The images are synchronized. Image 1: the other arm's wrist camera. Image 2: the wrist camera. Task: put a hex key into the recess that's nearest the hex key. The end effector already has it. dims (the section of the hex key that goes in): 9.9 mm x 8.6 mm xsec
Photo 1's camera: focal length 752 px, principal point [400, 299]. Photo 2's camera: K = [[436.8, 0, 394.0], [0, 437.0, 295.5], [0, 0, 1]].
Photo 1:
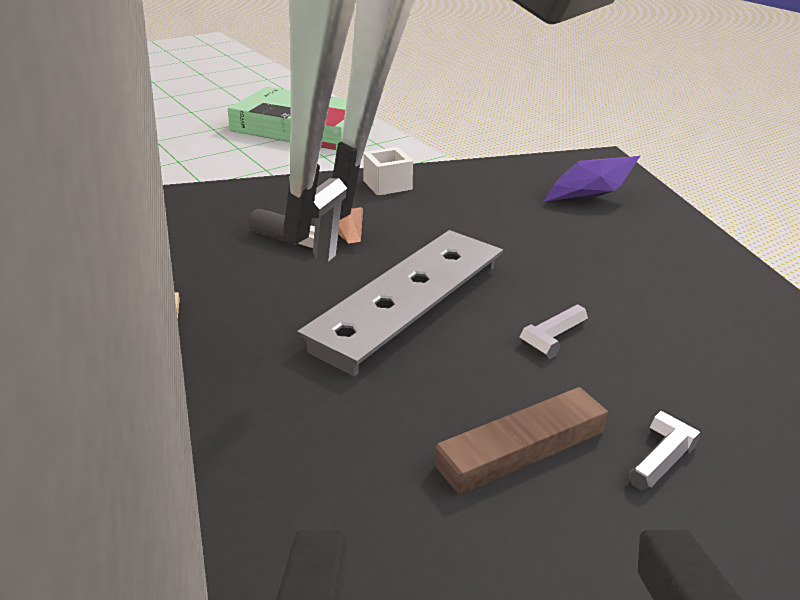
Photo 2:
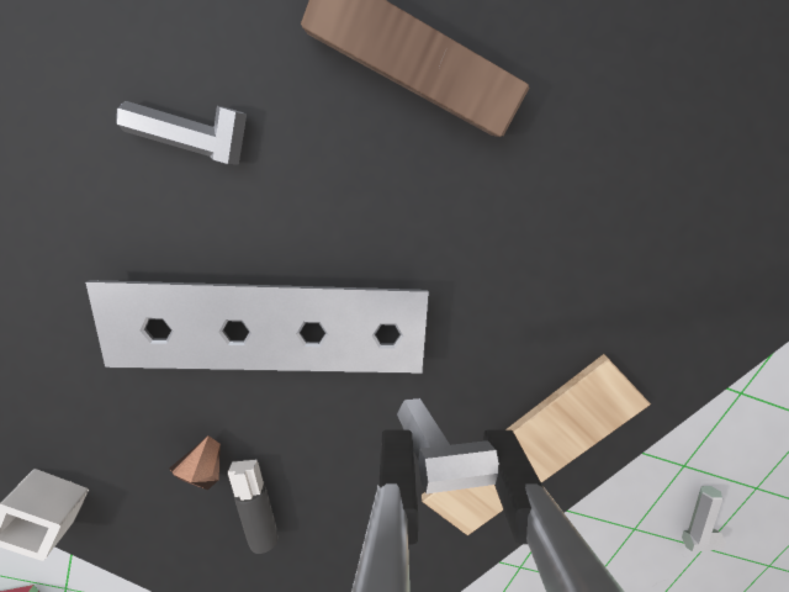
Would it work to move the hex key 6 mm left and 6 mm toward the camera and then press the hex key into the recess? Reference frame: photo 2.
Not yet. Tilt the hex key's back end 9° left and 14° away from the camera, pivoting on its tip. Turn it 3° clockwise, as seen from its back end. Then make that move, and guide it straight in.
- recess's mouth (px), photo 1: [345, 329]
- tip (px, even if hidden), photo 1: [324, 254]
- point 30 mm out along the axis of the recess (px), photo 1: [343, 274]
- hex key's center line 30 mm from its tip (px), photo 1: [329, 201]
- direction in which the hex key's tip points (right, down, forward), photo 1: [-0.14, 0.66, 0.74]
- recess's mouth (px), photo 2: [387, 336]
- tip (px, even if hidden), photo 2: [412, 411]
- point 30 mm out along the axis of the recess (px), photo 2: [390, 377]
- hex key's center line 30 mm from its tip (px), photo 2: [438, 459]
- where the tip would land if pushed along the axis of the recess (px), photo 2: [404, 347]
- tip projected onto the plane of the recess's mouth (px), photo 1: [327, 332]
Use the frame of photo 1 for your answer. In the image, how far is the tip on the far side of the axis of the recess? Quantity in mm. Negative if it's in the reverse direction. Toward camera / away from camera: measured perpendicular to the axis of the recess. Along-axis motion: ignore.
-2
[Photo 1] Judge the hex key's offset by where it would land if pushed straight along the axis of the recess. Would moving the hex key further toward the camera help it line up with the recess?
No
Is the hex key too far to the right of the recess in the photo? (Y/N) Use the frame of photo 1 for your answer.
N
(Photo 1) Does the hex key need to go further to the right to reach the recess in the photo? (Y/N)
Y
